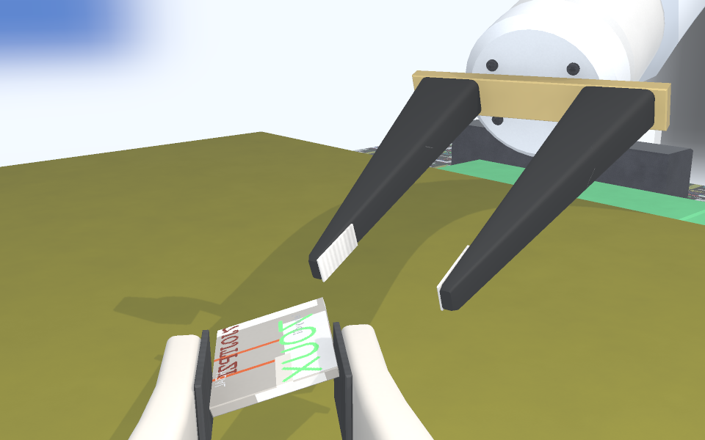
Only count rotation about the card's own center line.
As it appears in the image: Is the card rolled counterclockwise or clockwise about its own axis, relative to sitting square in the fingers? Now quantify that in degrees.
15.8° counterclockwise

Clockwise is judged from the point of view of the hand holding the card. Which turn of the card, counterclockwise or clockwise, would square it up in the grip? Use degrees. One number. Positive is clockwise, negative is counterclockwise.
15.8
